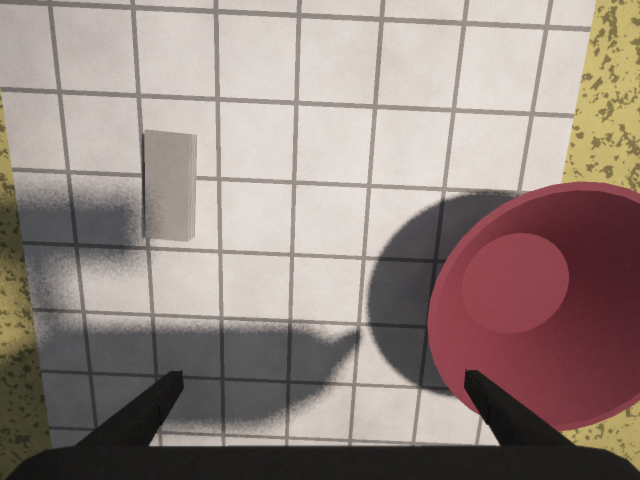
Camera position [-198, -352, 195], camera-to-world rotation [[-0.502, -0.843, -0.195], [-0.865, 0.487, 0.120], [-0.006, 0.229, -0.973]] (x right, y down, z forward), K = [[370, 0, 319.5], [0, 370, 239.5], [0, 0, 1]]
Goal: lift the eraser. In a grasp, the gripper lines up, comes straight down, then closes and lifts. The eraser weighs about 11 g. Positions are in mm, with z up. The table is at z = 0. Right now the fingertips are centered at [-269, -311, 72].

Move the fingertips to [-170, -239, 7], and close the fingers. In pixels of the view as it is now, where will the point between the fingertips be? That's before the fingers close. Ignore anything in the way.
[104, 217]

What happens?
A finger catches its edge, and pushes it aside.
